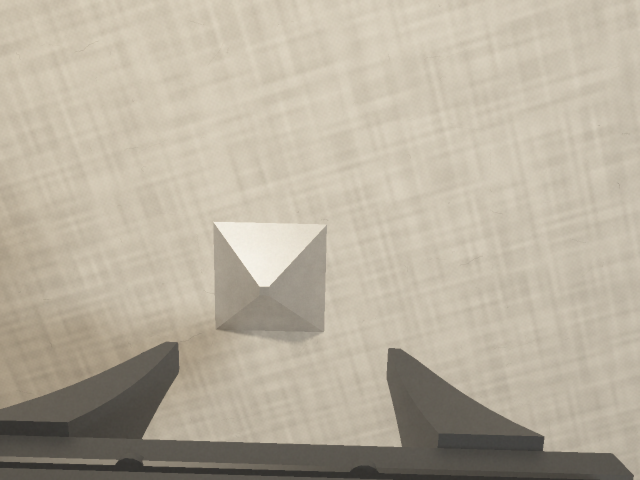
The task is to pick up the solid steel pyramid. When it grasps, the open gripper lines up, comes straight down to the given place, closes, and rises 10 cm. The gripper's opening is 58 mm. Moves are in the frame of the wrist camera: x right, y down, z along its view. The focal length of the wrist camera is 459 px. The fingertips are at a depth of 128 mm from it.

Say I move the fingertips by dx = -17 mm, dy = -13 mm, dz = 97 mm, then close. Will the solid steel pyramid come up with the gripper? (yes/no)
no

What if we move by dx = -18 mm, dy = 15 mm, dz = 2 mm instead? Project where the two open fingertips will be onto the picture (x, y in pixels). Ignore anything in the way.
(117, 407) and (322, 413)

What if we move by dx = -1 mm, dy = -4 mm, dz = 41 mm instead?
(210, 318) and (368, 322)

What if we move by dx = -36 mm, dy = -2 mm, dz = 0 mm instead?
(51, 349) and (259, 355)

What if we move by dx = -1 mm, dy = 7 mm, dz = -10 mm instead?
(163, 393) and (389, 400)
